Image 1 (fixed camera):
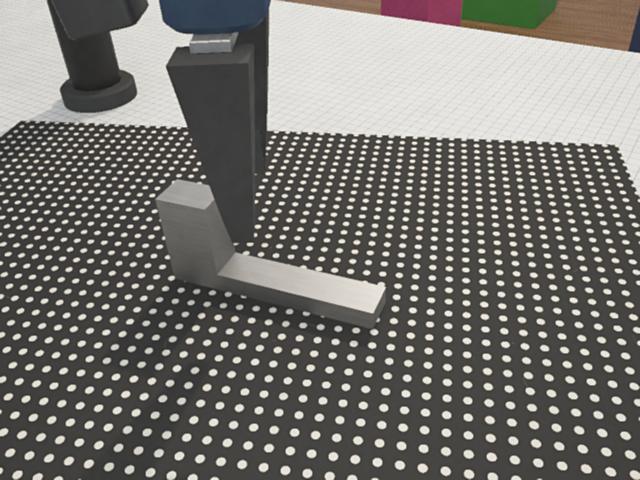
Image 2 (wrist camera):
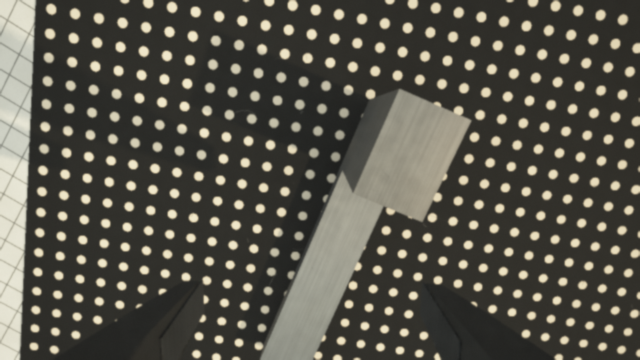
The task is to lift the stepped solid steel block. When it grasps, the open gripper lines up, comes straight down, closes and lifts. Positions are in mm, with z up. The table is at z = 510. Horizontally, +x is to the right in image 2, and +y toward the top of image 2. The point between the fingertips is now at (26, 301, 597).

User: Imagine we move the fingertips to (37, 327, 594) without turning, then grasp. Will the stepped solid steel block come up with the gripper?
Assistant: No.
